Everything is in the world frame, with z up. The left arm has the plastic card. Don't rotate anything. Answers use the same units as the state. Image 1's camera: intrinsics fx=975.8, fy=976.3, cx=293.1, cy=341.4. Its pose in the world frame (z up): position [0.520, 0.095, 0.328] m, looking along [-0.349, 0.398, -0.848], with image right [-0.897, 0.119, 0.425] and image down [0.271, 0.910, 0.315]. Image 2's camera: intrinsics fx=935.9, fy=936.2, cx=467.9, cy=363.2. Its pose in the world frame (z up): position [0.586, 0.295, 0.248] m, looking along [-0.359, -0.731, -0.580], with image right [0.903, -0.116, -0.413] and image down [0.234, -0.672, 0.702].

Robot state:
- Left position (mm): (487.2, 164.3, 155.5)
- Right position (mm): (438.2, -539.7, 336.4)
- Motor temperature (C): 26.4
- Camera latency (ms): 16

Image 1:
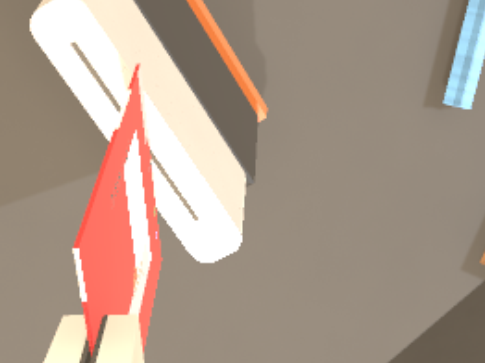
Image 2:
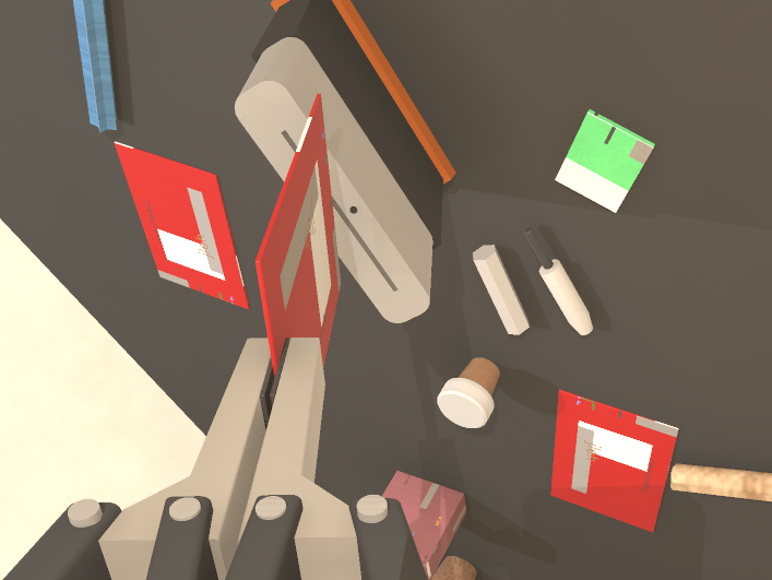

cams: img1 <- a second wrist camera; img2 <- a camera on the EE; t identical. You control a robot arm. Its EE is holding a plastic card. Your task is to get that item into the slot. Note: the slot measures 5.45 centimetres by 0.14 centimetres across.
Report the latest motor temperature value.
26.4 C
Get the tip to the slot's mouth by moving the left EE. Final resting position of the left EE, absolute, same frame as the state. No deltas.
(488.4, 156.3, 154.1)
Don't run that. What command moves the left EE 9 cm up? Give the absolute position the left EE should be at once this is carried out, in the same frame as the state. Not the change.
(487.2, 164.3, 245.5)
